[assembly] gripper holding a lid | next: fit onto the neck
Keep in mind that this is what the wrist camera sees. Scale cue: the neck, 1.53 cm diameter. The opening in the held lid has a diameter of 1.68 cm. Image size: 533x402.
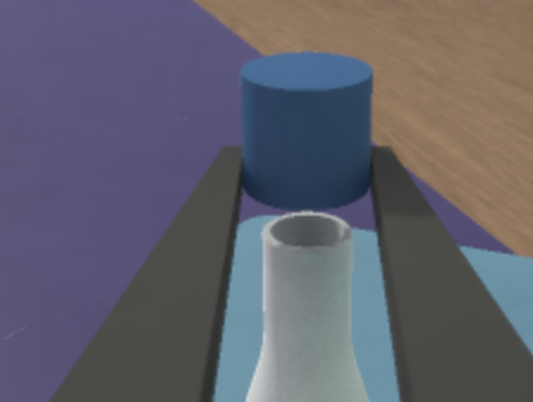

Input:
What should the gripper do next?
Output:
It's lined up and straight, so guide it straight on.
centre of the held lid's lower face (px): x=306, y=185
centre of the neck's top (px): x=307, y=230
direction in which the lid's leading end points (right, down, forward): [0.00, 0.94, 0.35]
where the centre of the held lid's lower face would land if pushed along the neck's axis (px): x=306, y=230
